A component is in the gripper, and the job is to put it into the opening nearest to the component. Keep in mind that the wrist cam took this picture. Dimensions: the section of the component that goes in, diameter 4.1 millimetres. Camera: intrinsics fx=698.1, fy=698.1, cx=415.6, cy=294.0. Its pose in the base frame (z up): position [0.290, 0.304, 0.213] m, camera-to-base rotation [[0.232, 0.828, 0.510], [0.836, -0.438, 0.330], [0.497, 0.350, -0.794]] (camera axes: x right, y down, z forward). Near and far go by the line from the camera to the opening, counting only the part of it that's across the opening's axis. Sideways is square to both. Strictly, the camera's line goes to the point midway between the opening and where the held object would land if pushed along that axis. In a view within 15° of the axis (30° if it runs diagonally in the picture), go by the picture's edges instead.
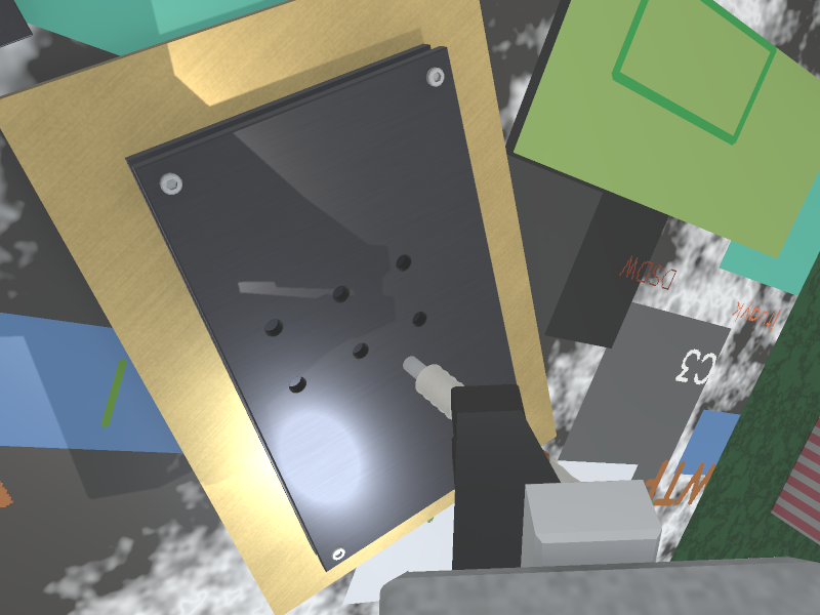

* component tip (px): [409, 363]
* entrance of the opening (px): [360, 350]
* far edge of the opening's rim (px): [365, 355]
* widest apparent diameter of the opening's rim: 17 px
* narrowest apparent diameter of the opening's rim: 13 px
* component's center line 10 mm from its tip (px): [433, 382]
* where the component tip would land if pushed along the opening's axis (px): [374, 332]
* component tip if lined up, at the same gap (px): [394, 382]
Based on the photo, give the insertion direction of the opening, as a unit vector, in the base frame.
[0.00, 0.00, -1.00]
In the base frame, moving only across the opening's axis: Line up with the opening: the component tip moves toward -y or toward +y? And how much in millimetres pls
5 mm -y
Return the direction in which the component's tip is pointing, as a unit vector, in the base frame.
[-0.10, -0.07, -0.99]
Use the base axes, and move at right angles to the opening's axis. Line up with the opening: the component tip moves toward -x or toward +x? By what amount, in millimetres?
3 mm +x
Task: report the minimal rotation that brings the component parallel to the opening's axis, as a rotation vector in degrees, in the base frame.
[4, -6, 0]
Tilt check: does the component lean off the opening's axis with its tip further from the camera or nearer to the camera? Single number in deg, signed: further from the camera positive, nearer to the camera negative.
-7
